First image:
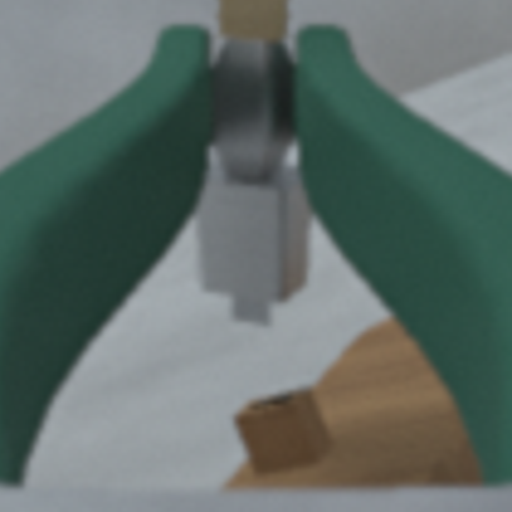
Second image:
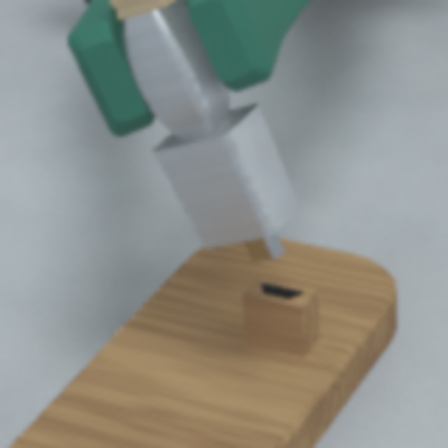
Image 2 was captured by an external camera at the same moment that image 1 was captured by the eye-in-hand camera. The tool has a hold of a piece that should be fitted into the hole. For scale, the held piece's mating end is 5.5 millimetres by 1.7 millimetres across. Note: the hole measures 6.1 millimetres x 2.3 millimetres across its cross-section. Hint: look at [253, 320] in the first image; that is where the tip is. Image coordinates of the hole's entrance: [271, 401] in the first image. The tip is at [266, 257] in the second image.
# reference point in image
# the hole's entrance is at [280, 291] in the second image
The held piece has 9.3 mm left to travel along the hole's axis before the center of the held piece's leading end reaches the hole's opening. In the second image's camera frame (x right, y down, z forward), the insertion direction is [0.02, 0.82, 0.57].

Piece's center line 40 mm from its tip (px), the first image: [253, 13]
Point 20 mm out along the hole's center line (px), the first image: [212, 257]
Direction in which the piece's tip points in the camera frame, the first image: [0.00, 0.97, 0.25]
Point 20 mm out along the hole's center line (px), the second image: [273, 167]
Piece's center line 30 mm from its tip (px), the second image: [173, 58]
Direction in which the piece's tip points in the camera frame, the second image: [0.38, 0.84, 0.38]
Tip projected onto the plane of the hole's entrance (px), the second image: [270, 315]
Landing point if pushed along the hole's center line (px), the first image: [279, 385]

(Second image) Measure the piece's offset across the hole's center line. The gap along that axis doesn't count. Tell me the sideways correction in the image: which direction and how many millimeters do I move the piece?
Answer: Right, 1.6 mm

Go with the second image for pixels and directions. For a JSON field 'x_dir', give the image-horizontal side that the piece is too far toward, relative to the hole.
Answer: left

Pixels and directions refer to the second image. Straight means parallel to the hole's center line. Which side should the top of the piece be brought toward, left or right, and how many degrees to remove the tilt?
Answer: Right, 20°

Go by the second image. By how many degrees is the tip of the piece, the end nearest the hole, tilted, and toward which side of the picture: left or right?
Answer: 20° to the right

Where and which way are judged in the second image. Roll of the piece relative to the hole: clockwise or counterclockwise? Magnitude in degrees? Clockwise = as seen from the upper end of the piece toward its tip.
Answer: Hard to tell from this view: probably between 27 degrees clockwise and 5 degrees counterclockwise. I'd look again from closer, or from another side.

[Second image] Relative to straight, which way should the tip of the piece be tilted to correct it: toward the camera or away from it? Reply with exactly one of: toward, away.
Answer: away

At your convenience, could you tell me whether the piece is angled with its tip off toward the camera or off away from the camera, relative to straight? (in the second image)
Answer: Toward

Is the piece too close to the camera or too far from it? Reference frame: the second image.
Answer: Too close

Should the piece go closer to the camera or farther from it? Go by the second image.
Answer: Farther
